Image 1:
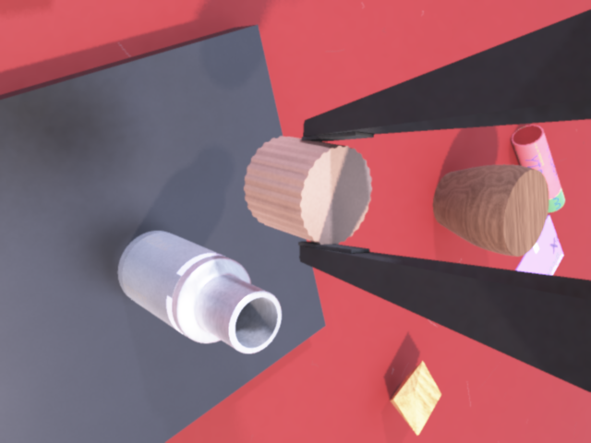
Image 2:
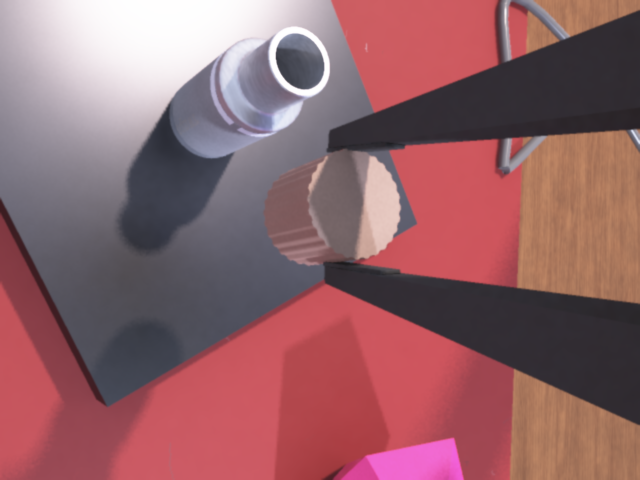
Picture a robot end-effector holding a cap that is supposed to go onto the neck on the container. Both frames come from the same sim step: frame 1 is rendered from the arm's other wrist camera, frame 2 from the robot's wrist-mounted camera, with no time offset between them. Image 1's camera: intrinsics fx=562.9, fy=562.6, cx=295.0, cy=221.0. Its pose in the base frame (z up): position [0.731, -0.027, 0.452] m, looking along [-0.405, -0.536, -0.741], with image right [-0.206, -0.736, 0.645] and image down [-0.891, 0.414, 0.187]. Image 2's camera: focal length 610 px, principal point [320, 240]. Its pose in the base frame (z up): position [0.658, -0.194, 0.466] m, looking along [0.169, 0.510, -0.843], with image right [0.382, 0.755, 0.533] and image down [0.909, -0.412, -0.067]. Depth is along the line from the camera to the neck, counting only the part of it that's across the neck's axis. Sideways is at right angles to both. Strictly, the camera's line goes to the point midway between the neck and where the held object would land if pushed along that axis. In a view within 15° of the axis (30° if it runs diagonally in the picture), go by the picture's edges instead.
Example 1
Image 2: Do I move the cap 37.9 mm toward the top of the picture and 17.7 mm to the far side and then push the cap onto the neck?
No. Swing the cap's rear end 2° toward the bottom of the picture, pivoting on its leading end. Then make that move, and slide it straight on.
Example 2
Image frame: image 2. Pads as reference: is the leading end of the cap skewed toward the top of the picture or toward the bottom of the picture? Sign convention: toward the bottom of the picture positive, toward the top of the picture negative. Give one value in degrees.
9
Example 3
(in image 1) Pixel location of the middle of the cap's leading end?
[280, 182]
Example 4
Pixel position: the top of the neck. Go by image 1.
[256, 322]
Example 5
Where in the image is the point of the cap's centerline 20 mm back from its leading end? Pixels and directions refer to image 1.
[331, 194]
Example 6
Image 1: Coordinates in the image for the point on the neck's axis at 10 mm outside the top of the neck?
[278, 334]
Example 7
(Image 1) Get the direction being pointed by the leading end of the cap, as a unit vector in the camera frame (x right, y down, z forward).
[-0.66, -0.21, 0.72]
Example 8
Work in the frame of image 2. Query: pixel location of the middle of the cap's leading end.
[308, 216]
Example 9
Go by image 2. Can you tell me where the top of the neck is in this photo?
[300, 61]
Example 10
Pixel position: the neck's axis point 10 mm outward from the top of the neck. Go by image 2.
[320, 49]
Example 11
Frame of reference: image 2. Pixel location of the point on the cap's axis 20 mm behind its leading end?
[350, 205]
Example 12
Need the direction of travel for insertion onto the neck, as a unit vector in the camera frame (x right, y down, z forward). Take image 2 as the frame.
[-0.53, 0.07, 0.84]
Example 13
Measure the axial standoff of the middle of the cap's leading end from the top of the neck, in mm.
2.5 mm
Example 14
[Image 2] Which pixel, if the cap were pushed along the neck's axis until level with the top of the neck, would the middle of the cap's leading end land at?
[303, 217]
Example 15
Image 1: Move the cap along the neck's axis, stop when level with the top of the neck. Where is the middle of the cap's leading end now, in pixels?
[275, 180]
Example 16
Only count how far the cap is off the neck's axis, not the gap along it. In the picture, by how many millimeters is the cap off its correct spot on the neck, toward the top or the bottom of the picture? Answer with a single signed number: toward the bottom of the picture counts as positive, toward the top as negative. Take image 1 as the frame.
-39.9 mm
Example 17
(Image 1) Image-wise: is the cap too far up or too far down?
Too far up
